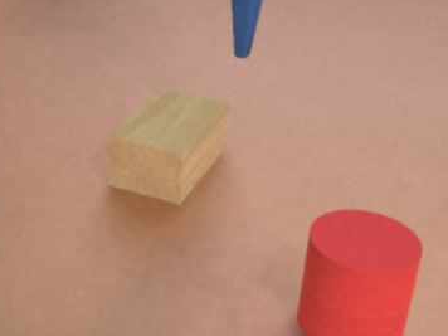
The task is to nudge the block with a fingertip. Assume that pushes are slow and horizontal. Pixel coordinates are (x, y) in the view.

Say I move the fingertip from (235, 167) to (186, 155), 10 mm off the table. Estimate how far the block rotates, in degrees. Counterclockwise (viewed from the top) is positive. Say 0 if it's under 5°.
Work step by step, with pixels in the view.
In the view, it goes mostly left.
The center of mass is at (170, 142). Projected to the push's height, it's at (169, 151).
The push's line passes through the center of mass.
Pushing left, through the center of mass, slides it with almost no turn.
Answer: 0
